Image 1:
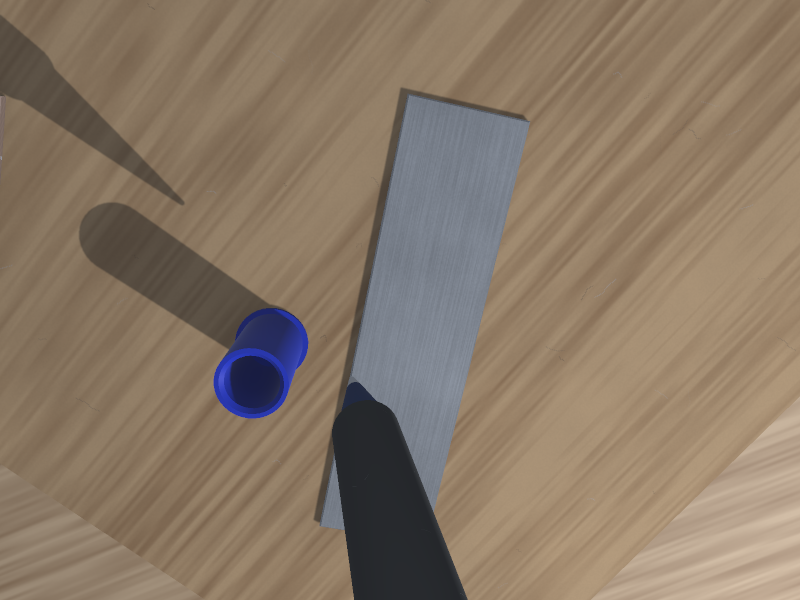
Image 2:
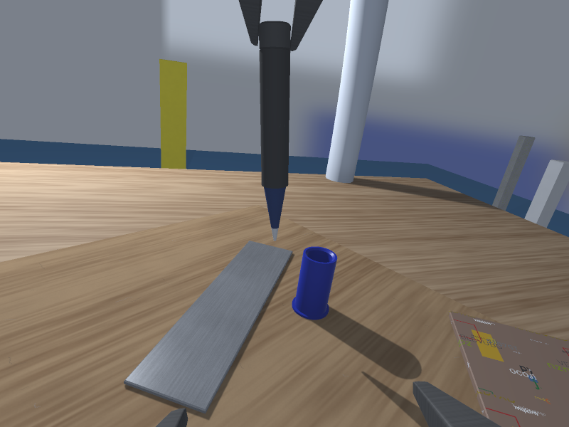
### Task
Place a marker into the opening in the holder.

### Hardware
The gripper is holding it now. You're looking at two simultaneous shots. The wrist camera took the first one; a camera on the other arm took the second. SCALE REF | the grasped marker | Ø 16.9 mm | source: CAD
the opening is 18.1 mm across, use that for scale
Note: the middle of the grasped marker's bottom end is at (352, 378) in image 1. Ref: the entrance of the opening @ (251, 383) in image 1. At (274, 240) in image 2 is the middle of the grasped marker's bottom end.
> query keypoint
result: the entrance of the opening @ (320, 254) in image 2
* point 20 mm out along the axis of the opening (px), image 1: (238, 408)
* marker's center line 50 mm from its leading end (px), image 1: (370, 450)
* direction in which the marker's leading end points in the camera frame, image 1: [-0.16, -0.22, 0.96]
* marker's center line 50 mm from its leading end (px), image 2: (274, 168)
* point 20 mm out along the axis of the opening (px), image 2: (325, 228)
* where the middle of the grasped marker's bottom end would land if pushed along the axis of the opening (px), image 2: (273, 250)
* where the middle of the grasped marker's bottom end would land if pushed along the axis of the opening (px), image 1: (352, 370)

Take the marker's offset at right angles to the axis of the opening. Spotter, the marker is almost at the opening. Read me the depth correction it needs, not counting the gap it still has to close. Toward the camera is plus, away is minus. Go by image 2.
-5.9 mm

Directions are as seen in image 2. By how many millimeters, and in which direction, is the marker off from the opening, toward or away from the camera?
5.9 mm toward the camera

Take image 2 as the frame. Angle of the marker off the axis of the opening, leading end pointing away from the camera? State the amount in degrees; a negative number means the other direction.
1

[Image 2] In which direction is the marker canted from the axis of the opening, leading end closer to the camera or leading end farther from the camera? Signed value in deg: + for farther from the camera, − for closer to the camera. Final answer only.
1

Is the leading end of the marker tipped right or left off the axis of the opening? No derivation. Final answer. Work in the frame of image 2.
right

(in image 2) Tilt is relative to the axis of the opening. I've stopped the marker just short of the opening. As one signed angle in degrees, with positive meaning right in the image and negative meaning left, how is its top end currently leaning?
-7°
